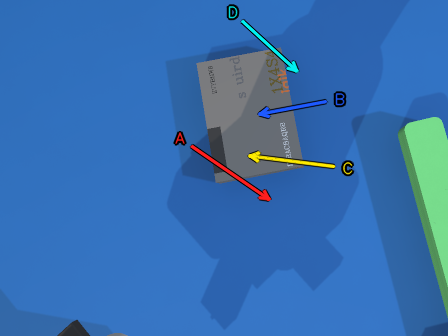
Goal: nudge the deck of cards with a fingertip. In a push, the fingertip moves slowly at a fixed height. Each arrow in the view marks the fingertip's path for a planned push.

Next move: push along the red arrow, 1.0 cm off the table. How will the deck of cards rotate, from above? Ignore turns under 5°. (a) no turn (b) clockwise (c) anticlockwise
c

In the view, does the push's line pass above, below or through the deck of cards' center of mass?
Below it

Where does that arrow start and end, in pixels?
From (192, 146) to (268, 198)
